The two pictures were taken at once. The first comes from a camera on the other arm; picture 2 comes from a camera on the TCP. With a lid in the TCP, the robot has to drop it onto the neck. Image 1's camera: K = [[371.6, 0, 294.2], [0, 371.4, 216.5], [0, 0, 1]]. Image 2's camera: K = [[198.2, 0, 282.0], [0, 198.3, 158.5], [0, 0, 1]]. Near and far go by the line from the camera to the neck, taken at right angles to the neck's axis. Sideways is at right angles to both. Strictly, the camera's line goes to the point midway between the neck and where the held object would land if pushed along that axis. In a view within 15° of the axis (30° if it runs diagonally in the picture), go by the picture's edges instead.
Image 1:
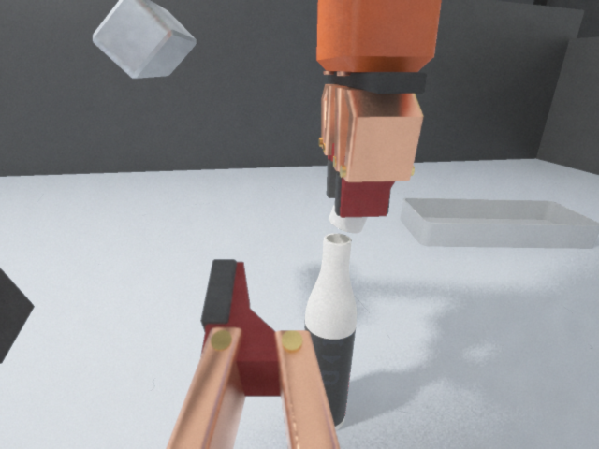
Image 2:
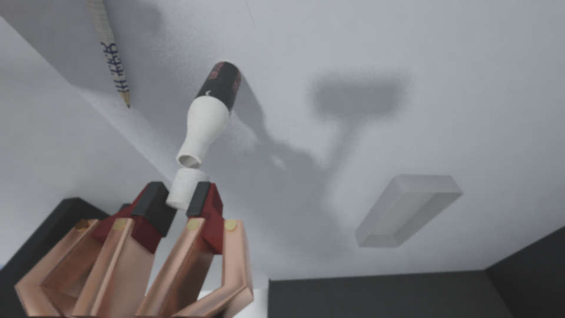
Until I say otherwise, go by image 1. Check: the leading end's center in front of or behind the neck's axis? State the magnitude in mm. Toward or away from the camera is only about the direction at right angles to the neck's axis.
Behind, 5 mm
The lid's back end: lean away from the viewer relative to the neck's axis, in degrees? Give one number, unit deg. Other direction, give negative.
-2
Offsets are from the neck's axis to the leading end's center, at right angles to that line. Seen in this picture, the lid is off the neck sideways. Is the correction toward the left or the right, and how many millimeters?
Toward the left, 3 mm
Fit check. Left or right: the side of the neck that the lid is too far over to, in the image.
Right
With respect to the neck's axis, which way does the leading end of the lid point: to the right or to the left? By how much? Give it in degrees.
Left, 15°
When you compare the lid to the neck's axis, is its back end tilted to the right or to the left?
Right
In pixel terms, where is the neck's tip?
(337, 238)
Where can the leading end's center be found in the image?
(345, 224)
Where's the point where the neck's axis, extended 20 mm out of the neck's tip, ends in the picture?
(341, 199)
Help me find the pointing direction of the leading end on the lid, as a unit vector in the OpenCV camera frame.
[-0.29, 0.86, 0.43]
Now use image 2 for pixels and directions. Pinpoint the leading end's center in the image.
(194, 174)
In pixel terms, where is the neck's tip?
(189, 161)
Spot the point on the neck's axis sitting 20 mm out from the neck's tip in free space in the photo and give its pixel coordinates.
(175, 191)
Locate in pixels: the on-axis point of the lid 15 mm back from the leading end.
(185, 200)
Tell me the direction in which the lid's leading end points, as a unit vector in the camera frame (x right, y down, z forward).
[0.10, -0.87, 0.49]
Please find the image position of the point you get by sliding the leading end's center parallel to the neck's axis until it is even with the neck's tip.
(198, 166)
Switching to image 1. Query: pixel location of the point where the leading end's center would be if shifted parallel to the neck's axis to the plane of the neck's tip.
(344, 235)
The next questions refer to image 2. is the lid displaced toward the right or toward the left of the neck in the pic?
toward the right
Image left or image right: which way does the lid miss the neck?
Image right
